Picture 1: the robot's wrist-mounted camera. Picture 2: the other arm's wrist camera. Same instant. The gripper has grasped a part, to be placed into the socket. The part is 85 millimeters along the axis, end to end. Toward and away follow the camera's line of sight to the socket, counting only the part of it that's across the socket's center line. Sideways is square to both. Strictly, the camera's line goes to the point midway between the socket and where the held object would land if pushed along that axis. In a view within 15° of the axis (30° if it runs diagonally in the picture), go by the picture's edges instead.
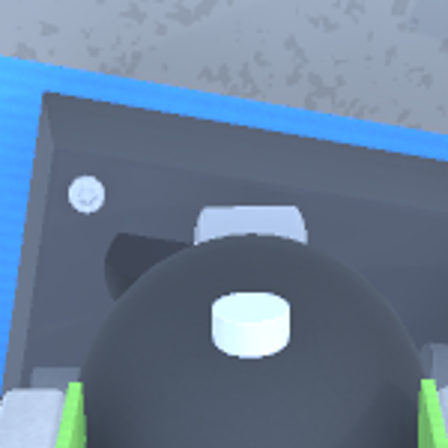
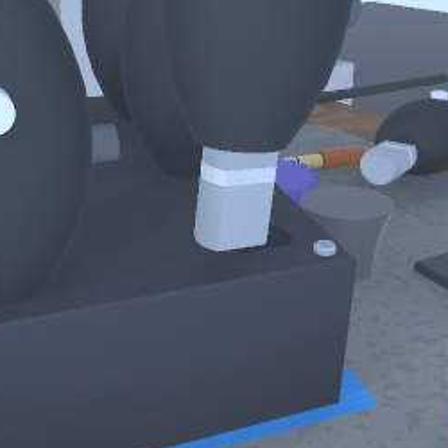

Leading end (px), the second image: (230, 241)
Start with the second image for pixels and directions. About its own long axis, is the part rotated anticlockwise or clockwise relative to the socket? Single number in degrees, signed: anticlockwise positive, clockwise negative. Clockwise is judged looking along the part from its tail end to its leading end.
+12
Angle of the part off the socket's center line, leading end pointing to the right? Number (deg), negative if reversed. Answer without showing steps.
-4
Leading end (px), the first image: (250, 235)
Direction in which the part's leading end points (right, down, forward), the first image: [0.02, -0.57, 0.82]
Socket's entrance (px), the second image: (259, 239)
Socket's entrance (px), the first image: (157, 269)
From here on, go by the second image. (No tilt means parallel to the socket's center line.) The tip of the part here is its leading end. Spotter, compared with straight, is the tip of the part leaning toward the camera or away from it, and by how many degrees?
Toward the camera, 10°
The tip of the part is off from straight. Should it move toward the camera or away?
away
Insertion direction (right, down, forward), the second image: [-0.04, 0.90, 0.44]
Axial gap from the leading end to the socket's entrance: 6.3 mm
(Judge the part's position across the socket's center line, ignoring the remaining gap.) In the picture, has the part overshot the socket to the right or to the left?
It has overshot to the left.
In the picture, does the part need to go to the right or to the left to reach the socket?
It needs to go to the right.
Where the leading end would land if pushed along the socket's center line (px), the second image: (228, 265)
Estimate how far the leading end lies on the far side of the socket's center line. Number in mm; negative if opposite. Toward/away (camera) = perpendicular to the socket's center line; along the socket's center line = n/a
-12.7
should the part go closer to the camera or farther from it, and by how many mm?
farther from the camera, 12.7 mm
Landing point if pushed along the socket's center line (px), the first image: (243, 223)
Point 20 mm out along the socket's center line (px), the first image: (172, 312)
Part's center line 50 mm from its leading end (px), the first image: (251, 395)
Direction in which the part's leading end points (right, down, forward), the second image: [-0.11, 0.95, 0.29]
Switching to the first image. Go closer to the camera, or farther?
Farther.
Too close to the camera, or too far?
Too close.
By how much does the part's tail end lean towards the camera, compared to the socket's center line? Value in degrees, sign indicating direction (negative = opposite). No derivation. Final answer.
-2
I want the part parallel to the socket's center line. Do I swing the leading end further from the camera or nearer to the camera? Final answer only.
Further
